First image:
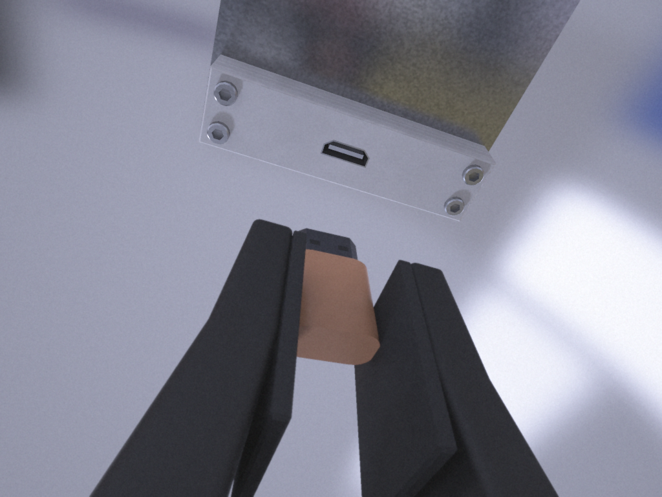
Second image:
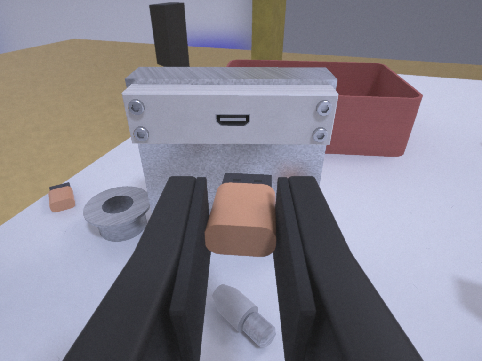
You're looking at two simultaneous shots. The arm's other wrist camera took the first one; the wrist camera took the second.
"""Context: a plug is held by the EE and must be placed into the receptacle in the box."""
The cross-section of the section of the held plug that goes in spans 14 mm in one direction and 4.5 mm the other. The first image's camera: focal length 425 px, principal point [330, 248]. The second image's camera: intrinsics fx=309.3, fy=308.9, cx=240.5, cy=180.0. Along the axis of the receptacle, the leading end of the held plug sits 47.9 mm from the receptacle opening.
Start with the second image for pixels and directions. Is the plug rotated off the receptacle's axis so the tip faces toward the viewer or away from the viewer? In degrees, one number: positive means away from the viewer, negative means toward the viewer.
+3

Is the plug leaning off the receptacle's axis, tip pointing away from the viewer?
yes

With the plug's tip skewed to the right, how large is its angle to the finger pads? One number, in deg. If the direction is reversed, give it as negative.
+5

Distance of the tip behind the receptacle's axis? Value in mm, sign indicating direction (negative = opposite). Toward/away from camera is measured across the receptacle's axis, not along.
-0.4

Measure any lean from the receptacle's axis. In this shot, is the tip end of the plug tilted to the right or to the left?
It's tilted to the right.

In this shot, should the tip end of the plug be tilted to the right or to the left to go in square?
It should be tilted to the left.
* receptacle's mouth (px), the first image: [346, 153]
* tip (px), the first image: [324, 239]
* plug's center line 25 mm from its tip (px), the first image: [331, 333]
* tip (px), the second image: [248, 179]
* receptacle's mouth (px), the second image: [232, 120]
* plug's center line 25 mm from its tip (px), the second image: [240, 233]
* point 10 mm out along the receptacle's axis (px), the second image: [232, 129]
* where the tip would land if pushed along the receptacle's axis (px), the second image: [246, 119]
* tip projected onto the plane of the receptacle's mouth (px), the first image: [327, 147]
